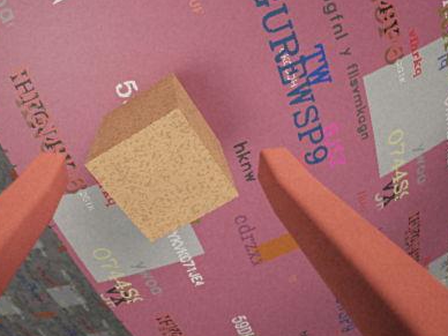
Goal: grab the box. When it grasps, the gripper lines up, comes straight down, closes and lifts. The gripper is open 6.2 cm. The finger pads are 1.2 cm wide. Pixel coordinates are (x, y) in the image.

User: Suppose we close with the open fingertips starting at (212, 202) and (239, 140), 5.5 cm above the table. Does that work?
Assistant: No.
